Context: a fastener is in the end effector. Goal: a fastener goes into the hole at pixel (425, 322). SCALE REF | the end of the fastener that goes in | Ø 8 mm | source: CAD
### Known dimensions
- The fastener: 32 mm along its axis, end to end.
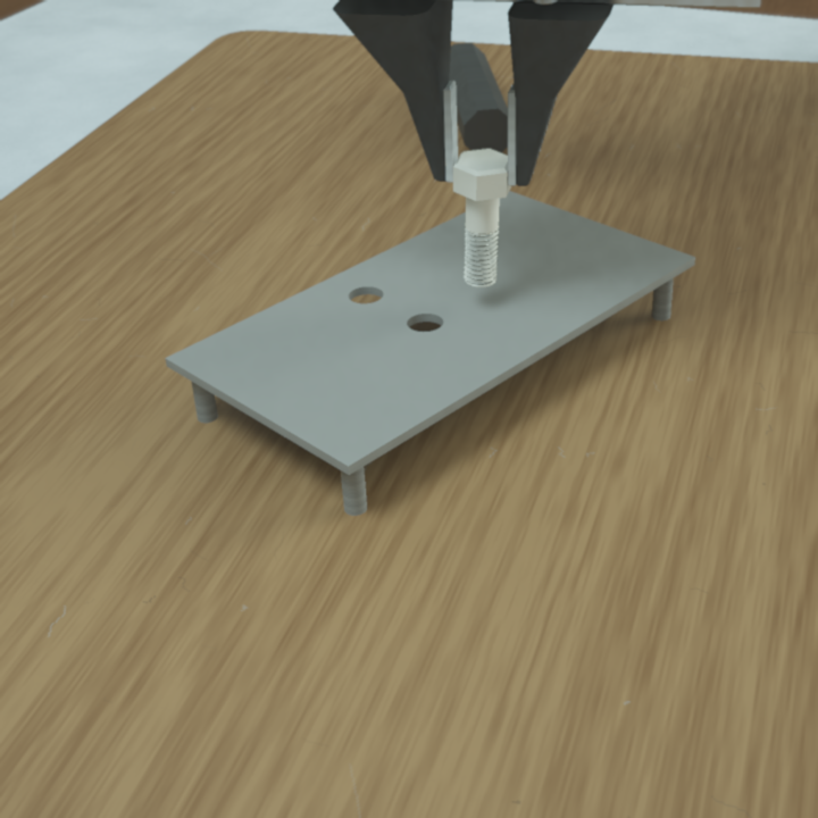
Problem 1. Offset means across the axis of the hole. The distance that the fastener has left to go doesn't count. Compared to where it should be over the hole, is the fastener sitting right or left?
right
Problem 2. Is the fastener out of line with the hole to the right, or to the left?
right
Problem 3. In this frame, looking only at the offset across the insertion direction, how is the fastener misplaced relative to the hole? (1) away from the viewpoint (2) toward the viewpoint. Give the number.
1
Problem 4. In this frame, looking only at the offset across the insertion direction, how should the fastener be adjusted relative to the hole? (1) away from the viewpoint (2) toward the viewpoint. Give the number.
2
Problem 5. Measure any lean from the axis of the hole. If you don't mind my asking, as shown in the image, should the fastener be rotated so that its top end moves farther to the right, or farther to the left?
Its top end should move 2° farther to the left.
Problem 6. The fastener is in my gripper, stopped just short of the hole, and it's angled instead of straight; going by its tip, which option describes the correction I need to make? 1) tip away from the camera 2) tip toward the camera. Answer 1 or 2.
2
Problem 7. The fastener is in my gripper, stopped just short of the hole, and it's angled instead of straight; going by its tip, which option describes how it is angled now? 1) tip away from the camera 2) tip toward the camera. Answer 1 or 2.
1
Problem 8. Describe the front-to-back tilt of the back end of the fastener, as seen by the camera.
Leaning toward the camera
